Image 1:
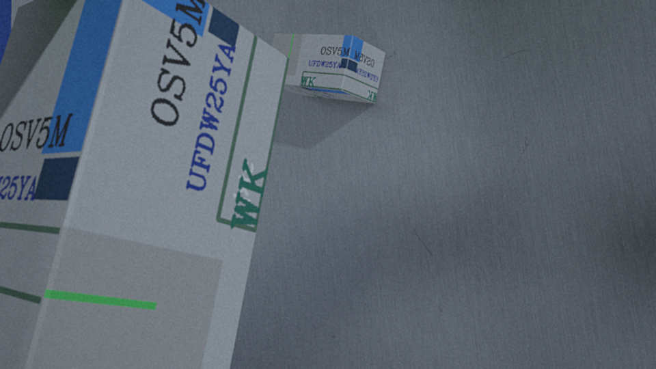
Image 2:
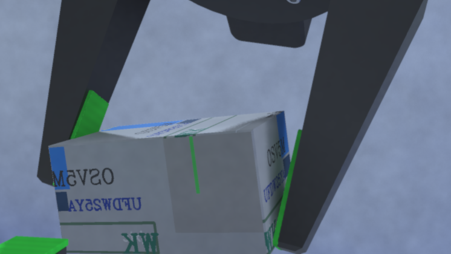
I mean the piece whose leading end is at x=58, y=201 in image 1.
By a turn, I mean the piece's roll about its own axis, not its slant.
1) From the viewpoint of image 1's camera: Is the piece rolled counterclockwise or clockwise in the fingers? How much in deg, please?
15 degrees clockwise
